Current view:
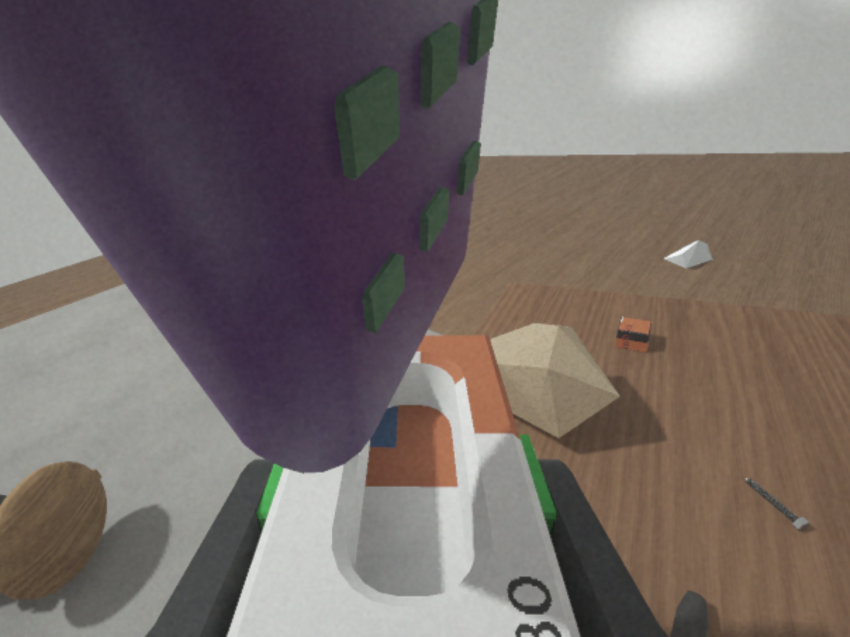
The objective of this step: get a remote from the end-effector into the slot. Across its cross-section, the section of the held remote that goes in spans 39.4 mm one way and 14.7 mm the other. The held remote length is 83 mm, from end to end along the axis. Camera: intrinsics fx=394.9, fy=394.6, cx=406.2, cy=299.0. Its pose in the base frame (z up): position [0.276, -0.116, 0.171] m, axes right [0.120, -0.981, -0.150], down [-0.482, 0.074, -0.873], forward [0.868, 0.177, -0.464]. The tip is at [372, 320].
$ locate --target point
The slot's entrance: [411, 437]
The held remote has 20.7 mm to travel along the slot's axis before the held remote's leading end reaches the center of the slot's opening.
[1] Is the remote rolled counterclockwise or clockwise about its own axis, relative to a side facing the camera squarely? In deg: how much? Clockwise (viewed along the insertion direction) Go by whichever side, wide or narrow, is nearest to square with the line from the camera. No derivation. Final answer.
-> clockwise, 32.7°
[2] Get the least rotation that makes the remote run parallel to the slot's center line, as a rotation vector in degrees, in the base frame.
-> [-1, 17, 3]
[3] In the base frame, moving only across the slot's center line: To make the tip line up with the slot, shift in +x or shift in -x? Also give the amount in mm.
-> +x, 0.8 mm
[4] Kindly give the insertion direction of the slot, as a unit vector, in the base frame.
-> [-0.01, 0.15, -0.99]
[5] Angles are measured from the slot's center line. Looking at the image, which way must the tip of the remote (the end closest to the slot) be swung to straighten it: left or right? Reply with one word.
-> left
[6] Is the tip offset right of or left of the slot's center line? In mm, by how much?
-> left, 5.1 mm
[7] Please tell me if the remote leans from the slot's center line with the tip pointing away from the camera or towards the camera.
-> away
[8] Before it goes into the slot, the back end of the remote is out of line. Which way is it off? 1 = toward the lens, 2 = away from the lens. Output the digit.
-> 1
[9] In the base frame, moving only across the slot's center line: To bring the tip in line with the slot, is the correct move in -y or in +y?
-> -y
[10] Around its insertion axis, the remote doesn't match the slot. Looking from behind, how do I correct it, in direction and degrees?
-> Counter-clockwise by 23.2°
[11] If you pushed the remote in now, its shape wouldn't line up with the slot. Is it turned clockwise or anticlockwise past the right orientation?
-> It's turned clockwise past it.
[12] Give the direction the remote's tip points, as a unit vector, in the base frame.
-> [0.29, 0.16, -0.94]
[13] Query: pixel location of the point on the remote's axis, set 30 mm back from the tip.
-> [336, 38]
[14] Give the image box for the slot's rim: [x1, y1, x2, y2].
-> [347, 356, 476, 588]
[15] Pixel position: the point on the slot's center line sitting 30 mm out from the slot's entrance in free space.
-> [413, 249]
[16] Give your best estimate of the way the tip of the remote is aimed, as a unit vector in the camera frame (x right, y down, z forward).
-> [0.02, 0.69, 0.72]
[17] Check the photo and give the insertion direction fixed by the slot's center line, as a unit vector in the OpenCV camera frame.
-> [0.00, 0.88, 0.48]
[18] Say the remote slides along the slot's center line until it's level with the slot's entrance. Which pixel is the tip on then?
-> [377, 438]
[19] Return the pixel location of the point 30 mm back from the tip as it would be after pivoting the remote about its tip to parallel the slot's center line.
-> [357, 29]
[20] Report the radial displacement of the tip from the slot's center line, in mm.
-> 5.1 mm
